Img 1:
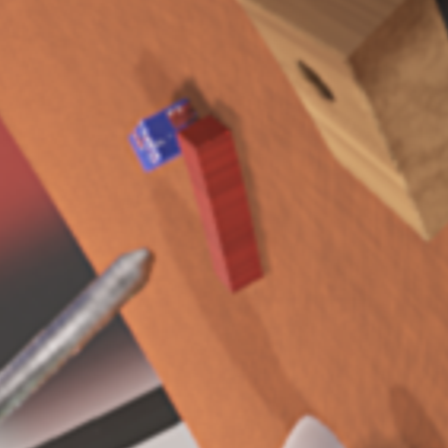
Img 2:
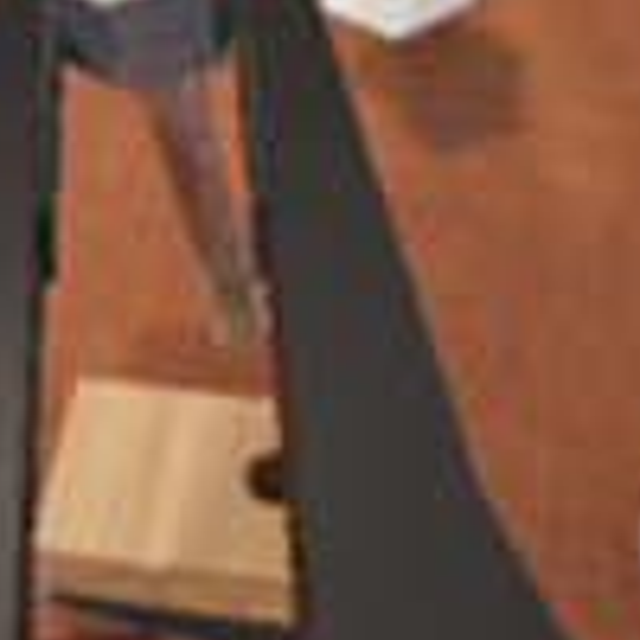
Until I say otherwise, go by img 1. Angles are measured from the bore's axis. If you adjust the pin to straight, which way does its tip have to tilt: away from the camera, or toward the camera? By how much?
Away from the camera, 5 degrees
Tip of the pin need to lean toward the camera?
No
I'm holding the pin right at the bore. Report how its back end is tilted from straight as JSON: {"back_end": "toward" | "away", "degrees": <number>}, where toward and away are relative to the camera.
{"back_end": "away", "degrees": 5}
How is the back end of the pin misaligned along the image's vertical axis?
Tilted down
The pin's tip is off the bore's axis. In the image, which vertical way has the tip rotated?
Up
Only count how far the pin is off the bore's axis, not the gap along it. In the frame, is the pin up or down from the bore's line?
It's down from the line in the frame.
